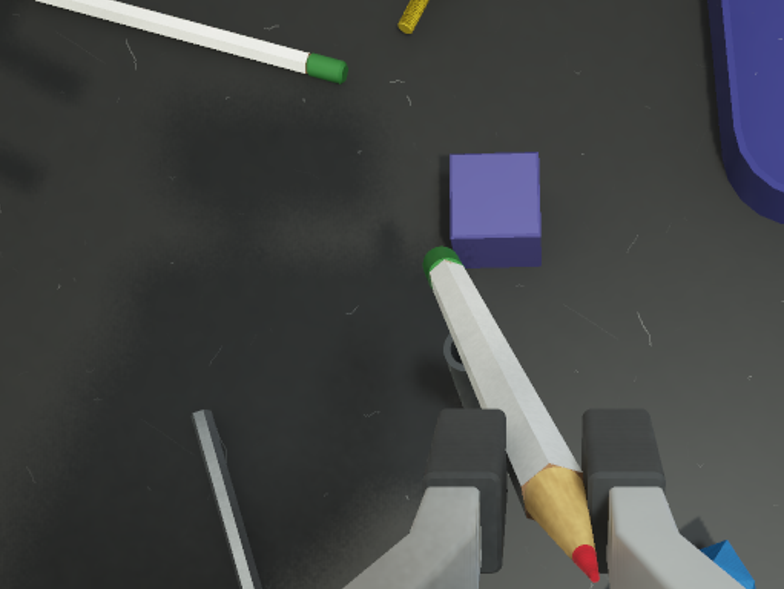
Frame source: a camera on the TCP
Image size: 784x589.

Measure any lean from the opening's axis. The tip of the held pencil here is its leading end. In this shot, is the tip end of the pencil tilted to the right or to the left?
It's tilted to the left.
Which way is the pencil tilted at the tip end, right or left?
Left
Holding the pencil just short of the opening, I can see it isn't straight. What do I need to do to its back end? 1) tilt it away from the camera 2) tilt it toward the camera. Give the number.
1
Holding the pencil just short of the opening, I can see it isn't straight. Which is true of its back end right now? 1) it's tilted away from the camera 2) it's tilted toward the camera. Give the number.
2
